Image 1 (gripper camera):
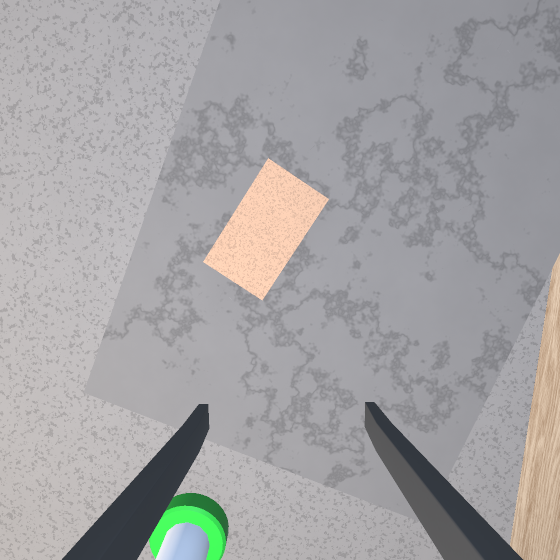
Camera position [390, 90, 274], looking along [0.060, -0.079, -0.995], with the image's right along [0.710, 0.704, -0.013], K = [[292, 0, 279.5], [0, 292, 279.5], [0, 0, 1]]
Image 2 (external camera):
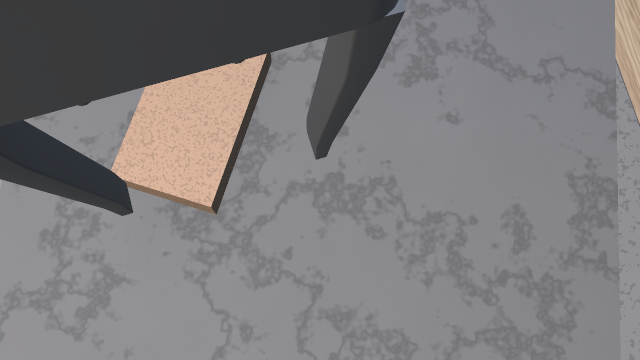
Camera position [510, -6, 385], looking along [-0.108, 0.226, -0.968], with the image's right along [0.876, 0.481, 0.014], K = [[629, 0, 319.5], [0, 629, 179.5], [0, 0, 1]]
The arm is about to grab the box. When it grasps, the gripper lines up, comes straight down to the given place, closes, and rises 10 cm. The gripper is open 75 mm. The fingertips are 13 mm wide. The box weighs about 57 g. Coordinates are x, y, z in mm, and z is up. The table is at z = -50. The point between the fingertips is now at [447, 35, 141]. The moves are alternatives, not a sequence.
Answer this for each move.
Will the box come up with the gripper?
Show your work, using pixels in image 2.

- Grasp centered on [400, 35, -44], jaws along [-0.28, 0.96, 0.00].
Open fingertips: [185, 263] and [214, 159]
Their height above the table: 6 mm
Way in: a finger hits the box at [219, 152].
Answer: No.

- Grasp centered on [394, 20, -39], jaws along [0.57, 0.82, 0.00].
Open fingertips: [129, 247] and [231, 199]
Their height above the table: 11 mm
Way in: clear.
The fingers overlap it by 15 mm from their tips.
They only catch its edge, so the first finger pushes it aside.
Answer: No.
